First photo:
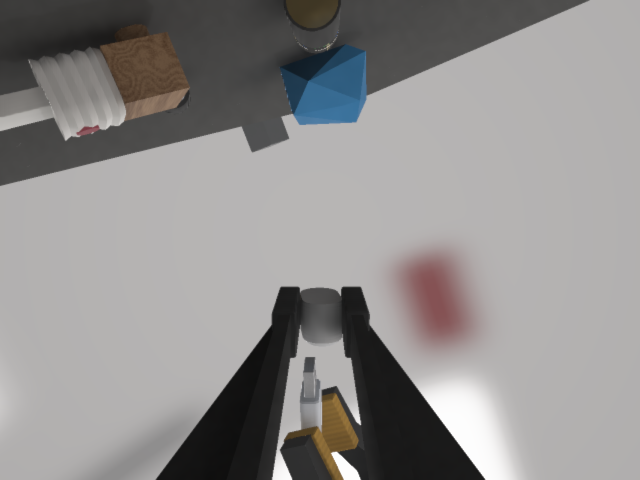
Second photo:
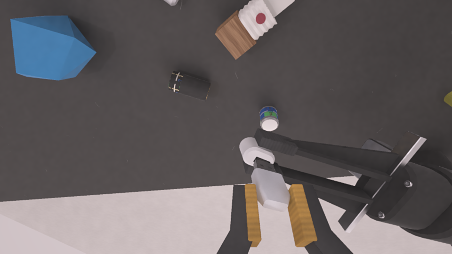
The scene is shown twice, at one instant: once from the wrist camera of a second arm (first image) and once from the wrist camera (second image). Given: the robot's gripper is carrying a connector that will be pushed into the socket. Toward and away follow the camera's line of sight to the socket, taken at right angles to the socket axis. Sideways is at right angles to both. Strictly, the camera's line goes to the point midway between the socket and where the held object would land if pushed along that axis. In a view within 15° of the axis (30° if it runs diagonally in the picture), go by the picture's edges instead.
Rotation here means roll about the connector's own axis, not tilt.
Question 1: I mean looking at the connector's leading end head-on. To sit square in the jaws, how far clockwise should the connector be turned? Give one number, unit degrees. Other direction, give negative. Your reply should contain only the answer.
17
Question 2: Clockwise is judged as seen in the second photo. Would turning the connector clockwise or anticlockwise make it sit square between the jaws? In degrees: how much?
anticlockwise, 17°
